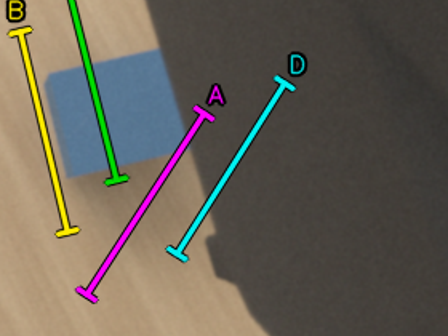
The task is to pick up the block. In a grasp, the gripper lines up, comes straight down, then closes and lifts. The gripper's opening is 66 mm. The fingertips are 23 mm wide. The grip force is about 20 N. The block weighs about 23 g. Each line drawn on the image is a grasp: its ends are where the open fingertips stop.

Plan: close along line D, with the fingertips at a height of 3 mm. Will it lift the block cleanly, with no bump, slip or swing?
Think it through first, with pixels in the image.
Open fingertips: [177, 253] and [284, 83]
Way in: clear.
Between the pads: nothing. They close 6 mm to the side of it.
Answer: No
